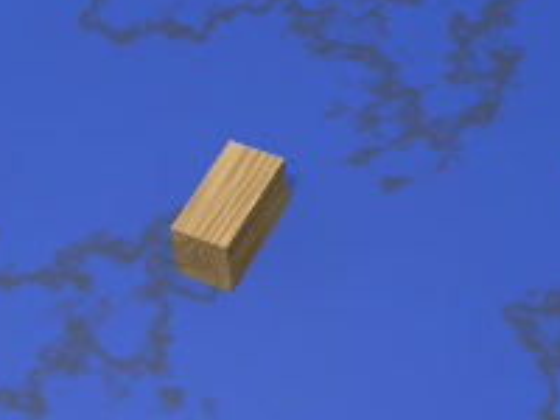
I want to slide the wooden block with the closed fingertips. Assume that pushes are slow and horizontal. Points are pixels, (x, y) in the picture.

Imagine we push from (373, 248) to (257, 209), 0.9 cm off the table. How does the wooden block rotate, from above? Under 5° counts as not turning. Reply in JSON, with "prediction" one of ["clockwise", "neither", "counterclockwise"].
{"prediction": "counterclockwise"}
